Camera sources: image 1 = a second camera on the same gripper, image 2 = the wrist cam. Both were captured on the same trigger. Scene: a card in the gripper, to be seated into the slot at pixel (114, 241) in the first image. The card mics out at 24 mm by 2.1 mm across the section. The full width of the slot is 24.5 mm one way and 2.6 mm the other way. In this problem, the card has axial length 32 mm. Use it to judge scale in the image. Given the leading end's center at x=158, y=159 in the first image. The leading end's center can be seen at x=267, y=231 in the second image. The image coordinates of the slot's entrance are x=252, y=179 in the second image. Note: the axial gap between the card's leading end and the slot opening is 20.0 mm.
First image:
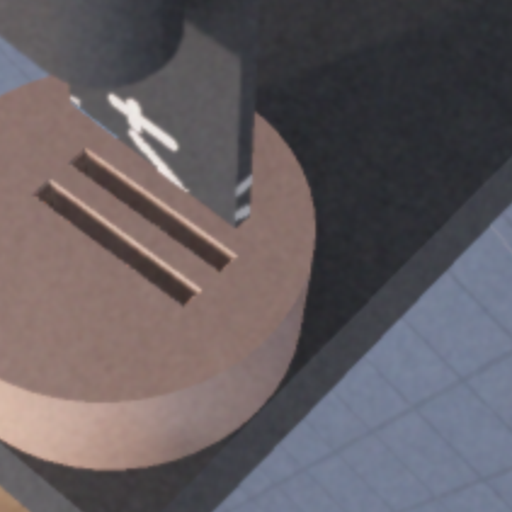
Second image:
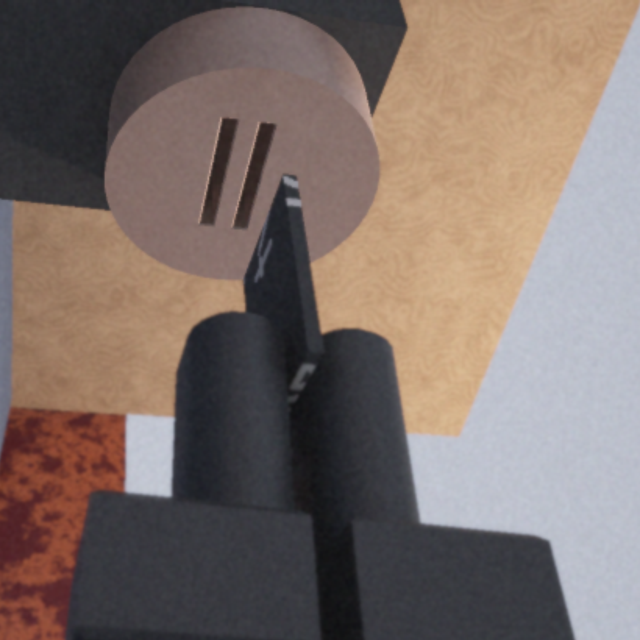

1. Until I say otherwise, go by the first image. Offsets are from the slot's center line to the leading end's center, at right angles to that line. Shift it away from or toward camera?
Away
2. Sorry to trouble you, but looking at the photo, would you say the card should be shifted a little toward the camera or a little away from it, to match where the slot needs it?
away
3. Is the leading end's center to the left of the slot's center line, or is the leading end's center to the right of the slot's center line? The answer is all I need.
right
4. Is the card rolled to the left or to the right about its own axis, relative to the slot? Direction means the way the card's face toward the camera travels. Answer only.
left
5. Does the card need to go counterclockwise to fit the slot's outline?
Yes
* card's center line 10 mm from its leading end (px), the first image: x=153, y=90
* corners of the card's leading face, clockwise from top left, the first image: x=71, y=104, x=85, y=93, x=249, y=217, x=235, y=230
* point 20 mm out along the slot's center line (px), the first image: x=106, y=125
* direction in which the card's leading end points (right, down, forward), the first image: [0.07, 0.40, 0.91]
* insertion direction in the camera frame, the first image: [0.04, 0.42, 0.91]
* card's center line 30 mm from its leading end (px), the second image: x=286, y=390
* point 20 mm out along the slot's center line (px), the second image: x=258, y=262
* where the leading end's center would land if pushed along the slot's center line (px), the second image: x=260, y=148
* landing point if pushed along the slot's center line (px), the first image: x=160, y=272
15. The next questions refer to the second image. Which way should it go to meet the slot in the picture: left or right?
Left
